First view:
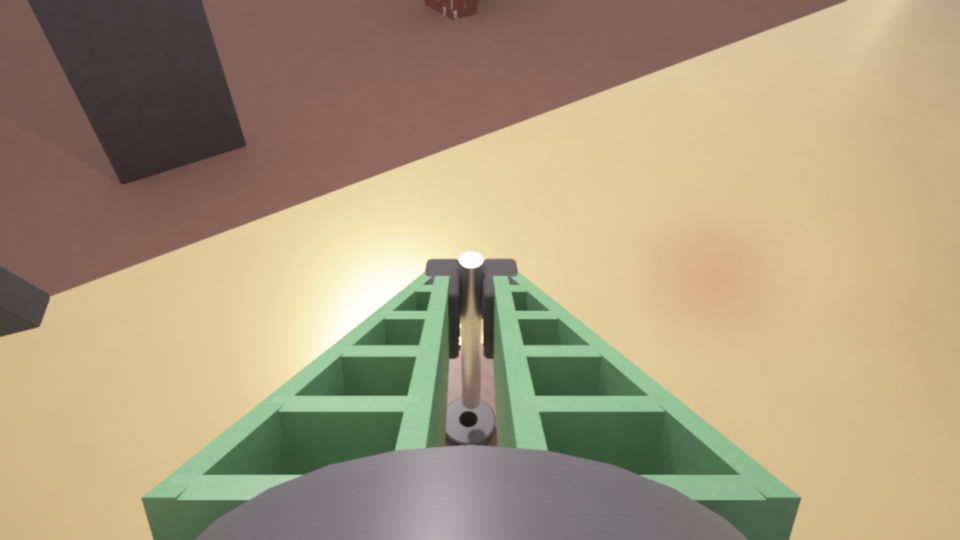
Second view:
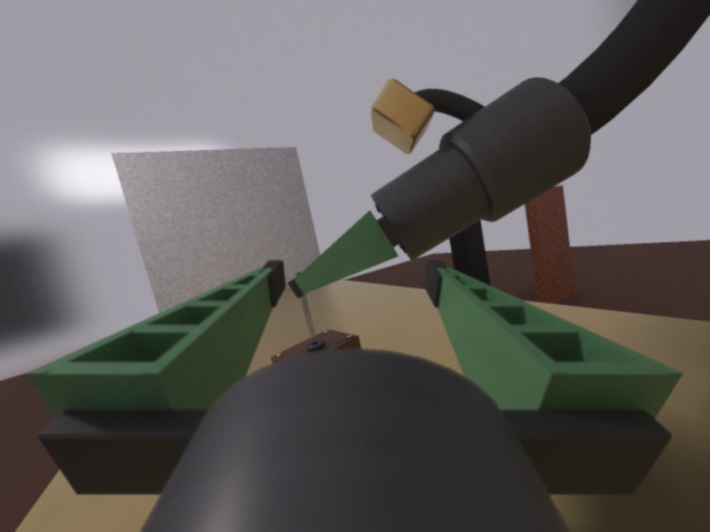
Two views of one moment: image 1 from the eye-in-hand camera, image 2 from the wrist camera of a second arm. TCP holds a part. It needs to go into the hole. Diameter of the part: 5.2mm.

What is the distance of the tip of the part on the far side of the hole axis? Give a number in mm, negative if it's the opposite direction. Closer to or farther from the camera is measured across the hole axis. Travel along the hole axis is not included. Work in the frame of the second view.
1.2
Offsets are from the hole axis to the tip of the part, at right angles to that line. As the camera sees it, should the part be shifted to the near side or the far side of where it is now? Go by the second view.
the near side
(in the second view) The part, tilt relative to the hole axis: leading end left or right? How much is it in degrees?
0°
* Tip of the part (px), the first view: (471, 401)
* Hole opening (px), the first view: (468, 419)
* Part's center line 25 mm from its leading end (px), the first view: (471, 345)
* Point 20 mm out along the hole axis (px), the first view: (468, 377)
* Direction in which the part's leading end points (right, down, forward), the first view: [0.00, 0.72, 0.69]
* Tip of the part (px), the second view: (312, 334)
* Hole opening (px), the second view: (315, 343)
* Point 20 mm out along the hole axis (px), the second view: (309, 320)
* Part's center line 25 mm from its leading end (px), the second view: (305, 306)
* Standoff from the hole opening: 7.2 mm
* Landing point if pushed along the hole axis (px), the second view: (314, 343)
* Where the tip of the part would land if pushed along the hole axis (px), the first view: (471, 415)
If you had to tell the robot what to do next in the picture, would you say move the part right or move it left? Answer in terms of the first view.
I'd say move it left.
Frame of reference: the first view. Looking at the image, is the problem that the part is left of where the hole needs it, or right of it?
It's right of it.
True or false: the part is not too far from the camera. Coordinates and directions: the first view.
False
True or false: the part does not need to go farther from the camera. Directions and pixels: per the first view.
True
